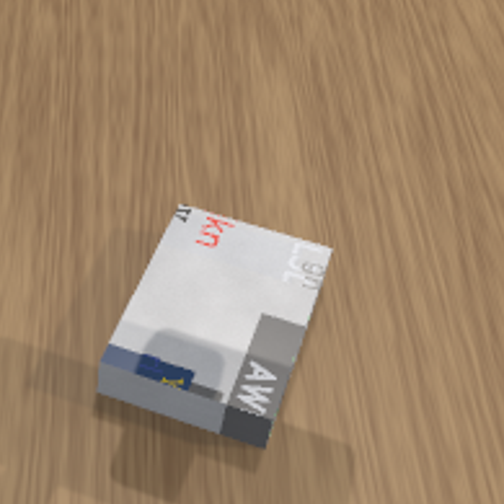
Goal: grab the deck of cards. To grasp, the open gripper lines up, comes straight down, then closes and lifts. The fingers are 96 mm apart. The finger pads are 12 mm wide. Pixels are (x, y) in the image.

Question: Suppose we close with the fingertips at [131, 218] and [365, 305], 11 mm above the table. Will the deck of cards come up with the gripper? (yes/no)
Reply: yes
